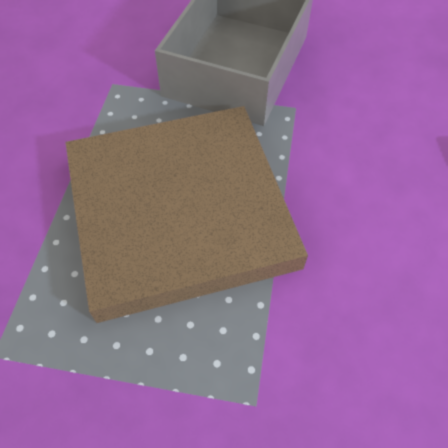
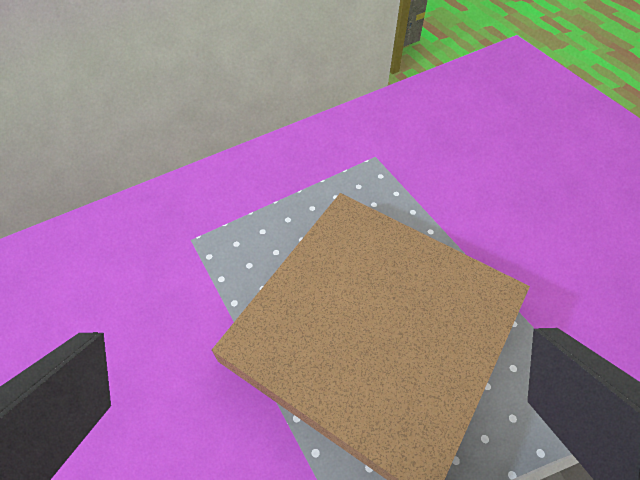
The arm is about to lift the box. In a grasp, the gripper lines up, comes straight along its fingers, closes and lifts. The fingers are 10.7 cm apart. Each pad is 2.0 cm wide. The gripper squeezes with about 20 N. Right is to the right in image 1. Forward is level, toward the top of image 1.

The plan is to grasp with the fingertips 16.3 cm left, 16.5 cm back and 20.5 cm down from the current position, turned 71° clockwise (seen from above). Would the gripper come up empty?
Yes.
